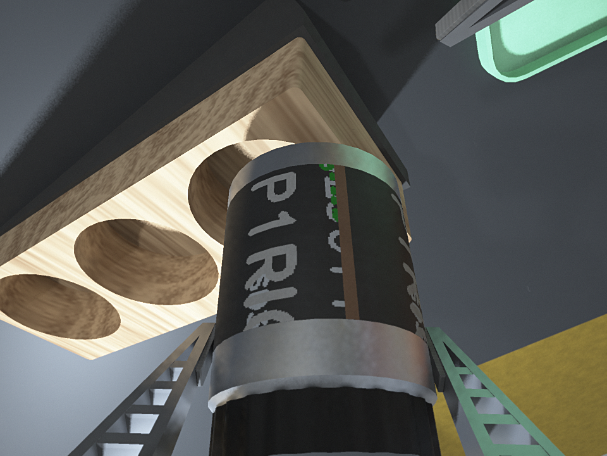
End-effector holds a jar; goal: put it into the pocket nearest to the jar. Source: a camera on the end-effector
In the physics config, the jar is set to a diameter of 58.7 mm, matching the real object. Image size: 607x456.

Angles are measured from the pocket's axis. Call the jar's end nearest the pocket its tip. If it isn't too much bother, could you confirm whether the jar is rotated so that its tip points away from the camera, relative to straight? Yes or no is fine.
No

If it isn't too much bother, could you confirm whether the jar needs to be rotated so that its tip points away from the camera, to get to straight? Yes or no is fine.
Yes

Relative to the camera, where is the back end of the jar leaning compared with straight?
Away from the camera

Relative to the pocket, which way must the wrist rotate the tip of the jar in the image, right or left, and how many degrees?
Right, 4 degrees

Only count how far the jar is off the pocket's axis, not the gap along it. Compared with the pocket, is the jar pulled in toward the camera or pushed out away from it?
Pulled in

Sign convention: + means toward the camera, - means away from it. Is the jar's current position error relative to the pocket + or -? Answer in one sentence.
The error is +.

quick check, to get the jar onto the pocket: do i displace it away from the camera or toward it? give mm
away from the camera, 16.1 mm

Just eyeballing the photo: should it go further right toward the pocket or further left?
It should go further left.

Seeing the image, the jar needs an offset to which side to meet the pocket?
The left
